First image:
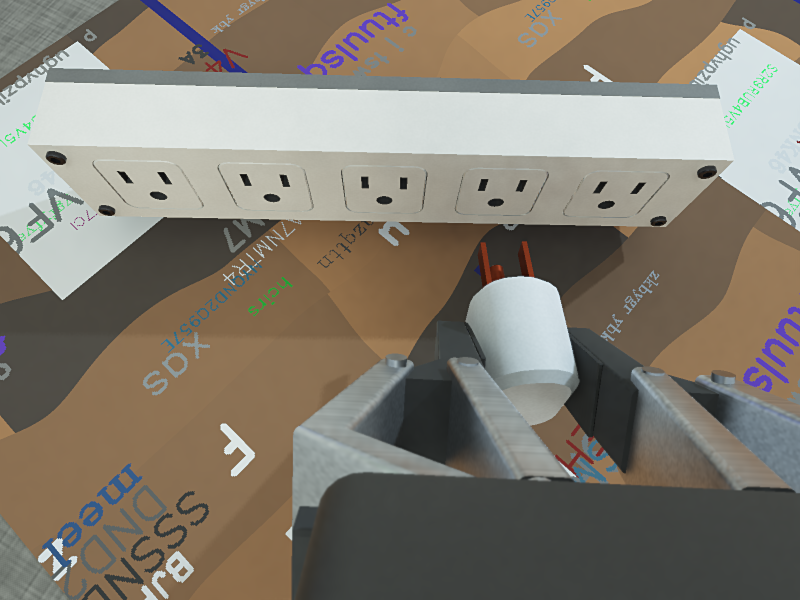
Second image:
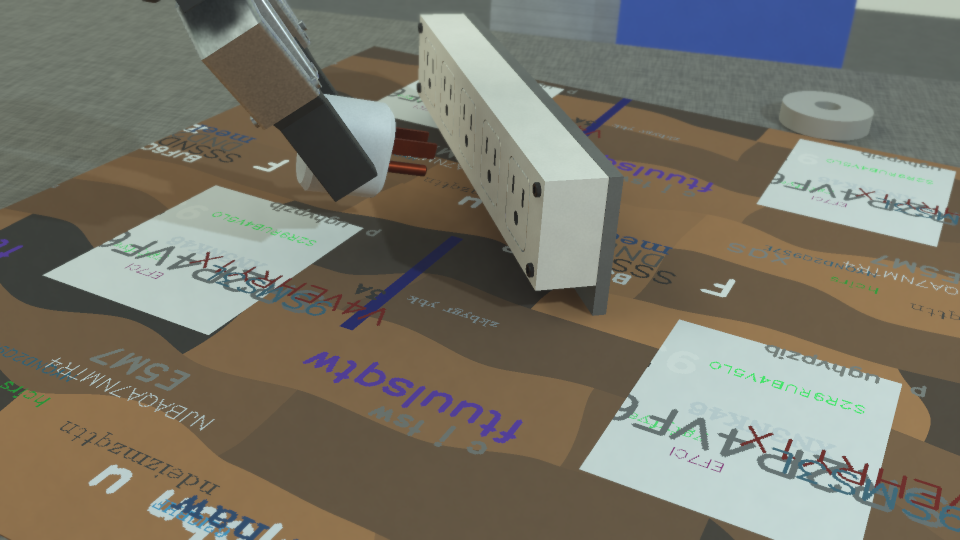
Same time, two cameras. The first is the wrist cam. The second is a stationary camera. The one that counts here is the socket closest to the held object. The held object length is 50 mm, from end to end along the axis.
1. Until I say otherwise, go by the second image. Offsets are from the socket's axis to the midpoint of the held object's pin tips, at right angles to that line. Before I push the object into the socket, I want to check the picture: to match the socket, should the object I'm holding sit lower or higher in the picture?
lower
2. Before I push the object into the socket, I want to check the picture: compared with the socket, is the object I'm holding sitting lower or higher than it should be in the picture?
higher
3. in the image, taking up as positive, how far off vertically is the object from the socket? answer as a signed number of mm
+4 mm
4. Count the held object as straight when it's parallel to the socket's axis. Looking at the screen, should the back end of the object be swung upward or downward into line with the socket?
downward
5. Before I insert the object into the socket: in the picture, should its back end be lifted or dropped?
Dropped
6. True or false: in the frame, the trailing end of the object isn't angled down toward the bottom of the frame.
True
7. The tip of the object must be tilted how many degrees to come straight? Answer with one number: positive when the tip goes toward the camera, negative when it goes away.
+7.4°
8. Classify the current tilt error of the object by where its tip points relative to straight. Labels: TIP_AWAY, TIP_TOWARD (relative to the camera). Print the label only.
TIP_AWAY
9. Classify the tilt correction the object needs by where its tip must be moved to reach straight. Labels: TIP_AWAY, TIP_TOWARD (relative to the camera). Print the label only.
TIP_TOWARD
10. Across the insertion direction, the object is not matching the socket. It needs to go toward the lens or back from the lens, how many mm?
Toward the lens, 1 mm.
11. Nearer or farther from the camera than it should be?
farther
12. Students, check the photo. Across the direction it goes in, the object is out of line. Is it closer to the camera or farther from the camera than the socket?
Farther
